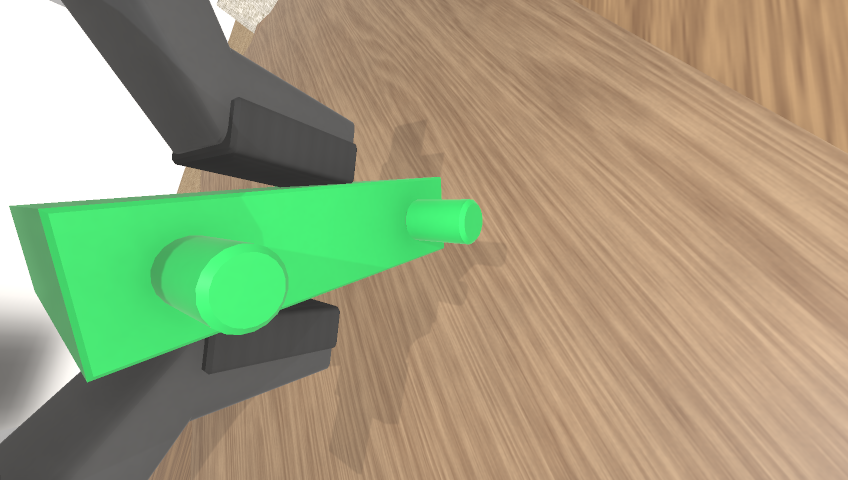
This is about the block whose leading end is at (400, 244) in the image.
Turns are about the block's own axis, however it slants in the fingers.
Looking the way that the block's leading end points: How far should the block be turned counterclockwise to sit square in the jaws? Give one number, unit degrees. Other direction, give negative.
+15
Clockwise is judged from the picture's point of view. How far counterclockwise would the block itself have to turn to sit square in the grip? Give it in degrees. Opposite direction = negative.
-15
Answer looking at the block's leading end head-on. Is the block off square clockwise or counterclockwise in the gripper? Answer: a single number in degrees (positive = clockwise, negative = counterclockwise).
-15
